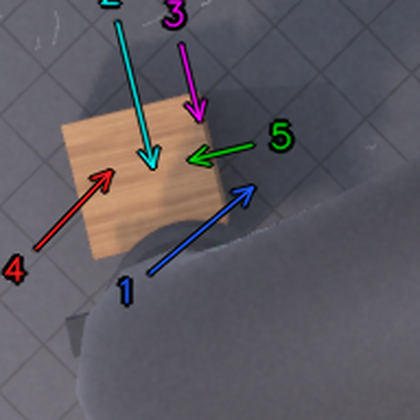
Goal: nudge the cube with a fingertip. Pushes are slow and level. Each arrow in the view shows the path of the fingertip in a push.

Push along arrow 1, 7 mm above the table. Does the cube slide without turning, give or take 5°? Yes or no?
No
